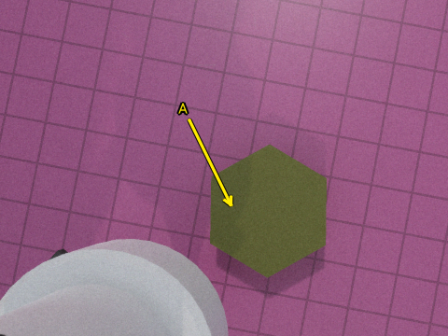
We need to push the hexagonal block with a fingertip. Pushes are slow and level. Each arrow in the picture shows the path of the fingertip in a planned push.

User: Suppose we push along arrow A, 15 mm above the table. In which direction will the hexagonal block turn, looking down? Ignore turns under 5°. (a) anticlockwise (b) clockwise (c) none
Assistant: a
